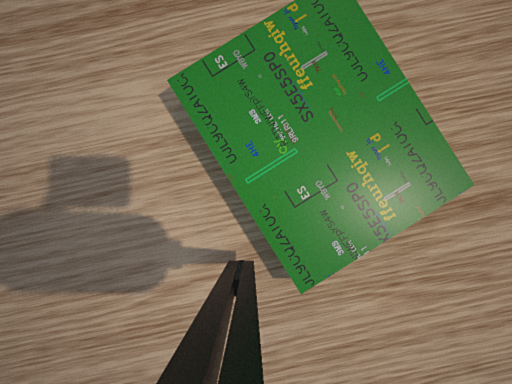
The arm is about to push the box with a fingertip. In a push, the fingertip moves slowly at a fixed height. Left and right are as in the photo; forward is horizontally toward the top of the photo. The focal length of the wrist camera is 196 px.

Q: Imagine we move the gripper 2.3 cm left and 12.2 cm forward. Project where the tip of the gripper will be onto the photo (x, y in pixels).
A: [209, 95]

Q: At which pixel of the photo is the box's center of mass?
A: [314, 137]

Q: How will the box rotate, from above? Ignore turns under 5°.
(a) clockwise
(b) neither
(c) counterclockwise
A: a

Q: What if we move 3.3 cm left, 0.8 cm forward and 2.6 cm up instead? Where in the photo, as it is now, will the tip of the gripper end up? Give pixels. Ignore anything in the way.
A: [180, 268]

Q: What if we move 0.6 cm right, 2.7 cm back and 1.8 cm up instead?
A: [249, 321]
